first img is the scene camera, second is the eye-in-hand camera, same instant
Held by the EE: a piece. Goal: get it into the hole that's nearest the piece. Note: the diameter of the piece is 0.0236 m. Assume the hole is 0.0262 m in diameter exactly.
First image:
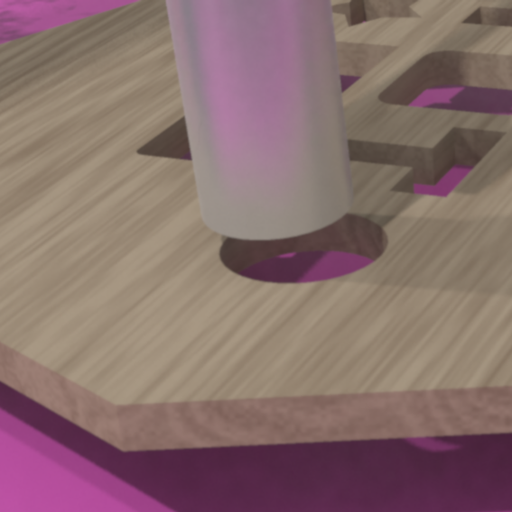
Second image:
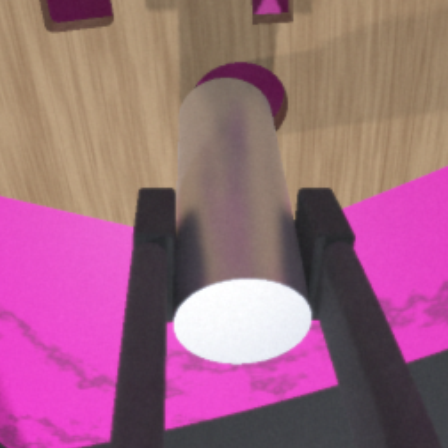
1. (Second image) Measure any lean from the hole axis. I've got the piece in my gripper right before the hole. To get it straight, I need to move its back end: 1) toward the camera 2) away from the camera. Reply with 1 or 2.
1
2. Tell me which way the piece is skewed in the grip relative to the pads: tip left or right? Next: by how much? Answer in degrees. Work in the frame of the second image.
right, 1°
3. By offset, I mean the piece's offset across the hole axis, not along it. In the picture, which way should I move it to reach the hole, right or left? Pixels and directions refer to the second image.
right
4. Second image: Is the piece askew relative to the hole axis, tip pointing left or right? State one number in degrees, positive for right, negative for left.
+1
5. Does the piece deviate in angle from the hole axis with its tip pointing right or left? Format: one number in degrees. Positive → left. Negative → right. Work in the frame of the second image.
-1
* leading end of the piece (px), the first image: [277, 205]
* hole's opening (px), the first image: [303, 245]
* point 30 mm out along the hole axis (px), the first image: [285, 60]
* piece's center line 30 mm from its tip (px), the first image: [251, 19]
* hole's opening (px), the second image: [239, 106]
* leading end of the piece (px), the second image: [225, 118]
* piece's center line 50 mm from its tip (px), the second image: [238, 261]
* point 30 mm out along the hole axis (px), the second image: [250, 172]
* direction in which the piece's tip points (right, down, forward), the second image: [0.01, -0.66, 0.76]
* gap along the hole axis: 6.2 mm
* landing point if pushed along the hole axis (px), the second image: [223, 106]
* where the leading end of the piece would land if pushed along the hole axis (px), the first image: [281, 241]
